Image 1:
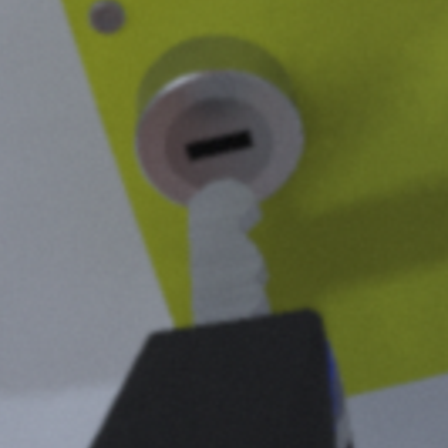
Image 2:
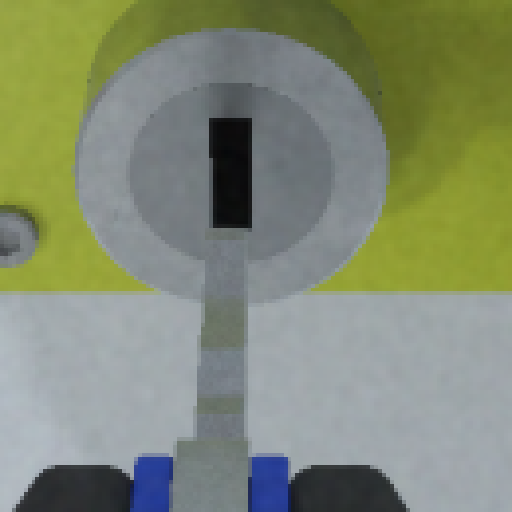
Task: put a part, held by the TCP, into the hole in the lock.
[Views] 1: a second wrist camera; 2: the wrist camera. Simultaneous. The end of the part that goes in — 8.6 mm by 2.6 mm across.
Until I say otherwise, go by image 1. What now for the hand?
It's lined up and straight, so push it straight in.
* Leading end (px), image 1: [223, 188]
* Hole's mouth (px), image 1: [219, 145]
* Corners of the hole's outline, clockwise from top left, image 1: [183, 143], [249, 128], [254, 147], [189, 161]
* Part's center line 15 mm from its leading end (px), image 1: [230, 260]
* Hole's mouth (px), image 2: [230, 174]
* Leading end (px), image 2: [227, 250]
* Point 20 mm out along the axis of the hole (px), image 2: [224, 327]
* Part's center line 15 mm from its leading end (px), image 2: [222, 377]
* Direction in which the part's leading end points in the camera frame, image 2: [0.00, -0.38, 0.93]
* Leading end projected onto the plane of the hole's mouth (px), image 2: [230, 174]
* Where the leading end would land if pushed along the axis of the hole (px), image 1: [219, 145]
